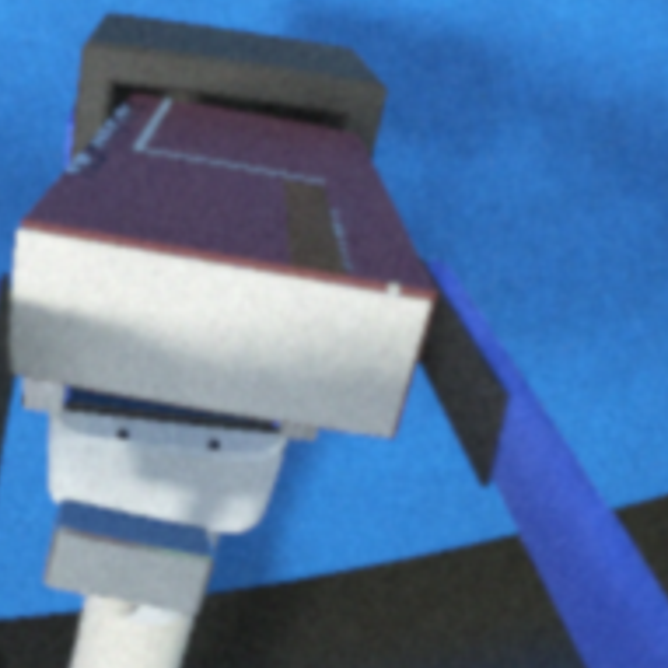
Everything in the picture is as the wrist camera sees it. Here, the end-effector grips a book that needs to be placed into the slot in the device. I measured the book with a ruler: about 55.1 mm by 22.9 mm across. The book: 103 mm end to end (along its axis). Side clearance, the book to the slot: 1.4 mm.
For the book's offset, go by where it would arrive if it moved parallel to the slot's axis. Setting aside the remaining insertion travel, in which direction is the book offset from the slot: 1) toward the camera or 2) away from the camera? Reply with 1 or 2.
2
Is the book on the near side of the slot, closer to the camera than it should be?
No
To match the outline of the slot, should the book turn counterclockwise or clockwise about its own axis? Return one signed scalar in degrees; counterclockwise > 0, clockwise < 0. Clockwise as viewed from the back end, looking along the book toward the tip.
1
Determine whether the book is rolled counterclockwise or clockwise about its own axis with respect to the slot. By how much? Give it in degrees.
Clockwise, 1°
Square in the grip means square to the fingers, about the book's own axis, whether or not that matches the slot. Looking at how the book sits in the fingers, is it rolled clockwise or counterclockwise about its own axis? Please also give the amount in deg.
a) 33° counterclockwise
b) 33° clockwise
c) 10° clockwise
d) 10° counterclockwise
c
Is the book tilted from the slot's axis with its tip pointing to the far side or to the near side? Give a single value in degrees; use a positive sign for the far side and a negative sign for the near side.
5
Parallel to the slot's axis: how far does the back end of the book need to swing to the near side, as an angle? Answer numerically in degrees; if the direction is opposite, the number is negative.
-5
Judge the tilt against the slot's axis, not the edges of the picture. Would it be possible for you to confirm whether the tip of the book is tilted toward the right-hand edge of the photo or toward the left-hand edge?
It is tilted toward the right-hand edge.
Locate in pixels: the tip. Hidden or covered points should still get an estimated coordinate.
(238, 157)
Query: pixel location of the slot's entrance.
(221, 149)
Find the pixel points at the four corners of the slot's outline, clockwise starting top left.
(111, 83), (345, 116), (325, 212), (100, 182)
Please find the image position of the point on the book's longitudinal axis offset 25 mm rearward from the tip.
(234, 184)
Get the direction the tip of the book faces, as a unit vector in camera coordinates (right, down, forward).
[-0.02, -0.35, 0.94]
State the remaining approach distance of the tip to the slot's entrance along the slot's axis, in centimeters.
Can't tell exactly from this far: probably 0.00 to 2.20 cm. A closer look would help.
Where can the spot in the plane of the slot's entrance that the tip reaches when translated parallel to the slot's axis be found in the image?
(237, 153)
